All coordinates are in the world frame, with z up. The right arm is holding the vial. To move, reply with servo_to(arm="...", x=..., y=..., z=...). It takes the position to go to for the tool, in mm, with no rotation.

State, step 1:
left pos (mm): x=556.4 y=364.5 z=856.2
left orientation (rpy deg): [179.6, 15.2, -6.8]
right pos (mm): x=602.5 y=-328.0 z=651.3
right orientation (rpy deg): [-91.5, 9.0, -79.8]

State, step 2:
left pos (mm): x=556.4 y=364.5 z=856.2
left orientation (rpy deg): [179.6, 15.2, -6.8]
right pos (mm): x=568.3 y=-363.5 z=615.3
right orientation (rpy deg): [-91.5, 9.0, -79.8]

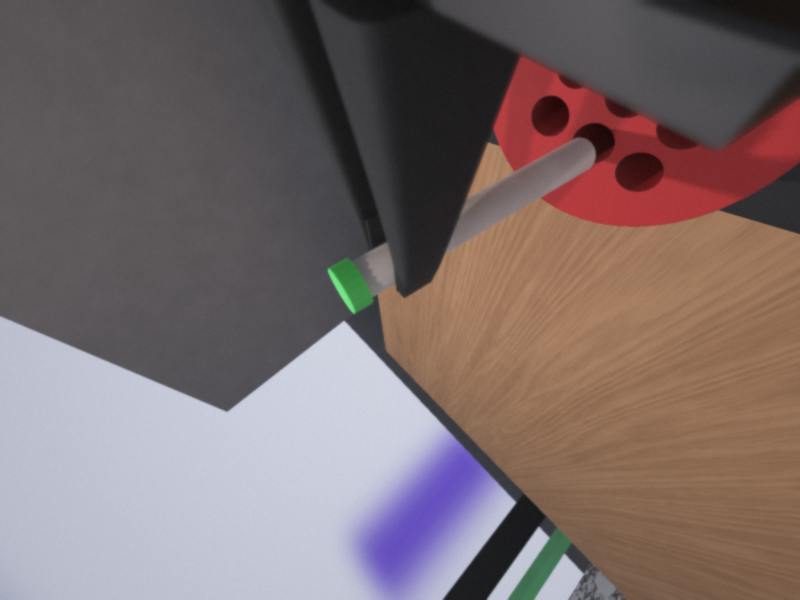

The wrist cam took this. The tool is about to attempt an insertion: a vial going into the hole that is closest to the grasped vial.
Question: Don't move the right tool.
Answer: servo_to(arm="right", x=568.3, y=-363.5, z=615.3)

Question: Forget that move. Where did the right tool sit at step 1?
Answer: x=602.5 y=-328.0 z=651.3
